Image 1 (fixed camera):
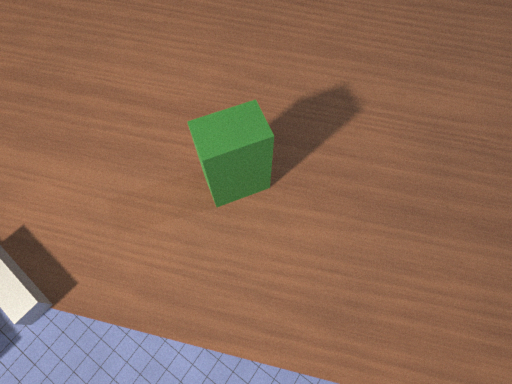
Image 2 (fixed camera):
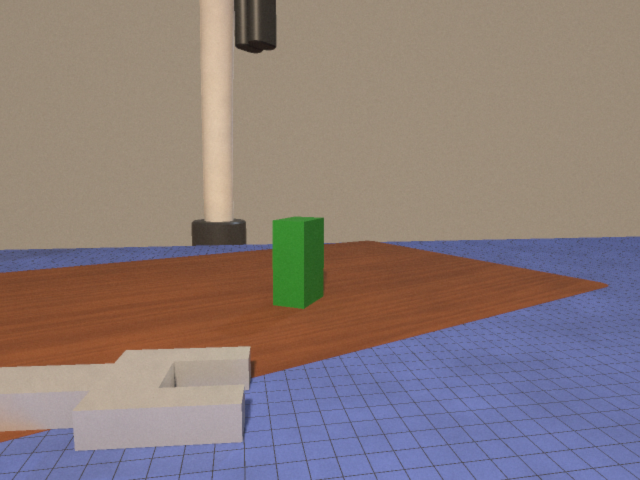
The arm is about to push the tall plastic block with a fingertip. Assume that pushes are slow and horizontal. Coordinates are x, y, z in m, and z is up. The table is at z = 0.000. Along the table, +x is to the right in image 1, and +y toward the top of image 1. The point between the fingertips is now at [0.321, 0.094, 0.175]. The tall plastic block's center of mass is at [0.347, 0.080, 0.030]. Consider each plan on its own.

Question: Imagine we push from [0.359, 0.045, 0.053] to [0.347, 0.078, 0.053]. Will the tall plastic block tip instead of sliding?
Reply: Yes.

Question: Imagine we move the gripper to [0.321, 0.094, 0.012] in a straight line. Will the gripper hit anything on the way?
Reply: Yes

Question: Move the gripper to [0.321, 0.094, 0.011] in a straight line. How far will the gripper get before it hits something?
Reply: About 0.115 m

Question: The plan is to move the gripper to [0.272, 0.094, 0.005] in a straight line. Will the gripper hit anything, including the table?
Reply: No.

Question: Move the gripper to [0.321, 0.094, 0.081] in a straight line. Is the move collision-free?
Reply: Yes.
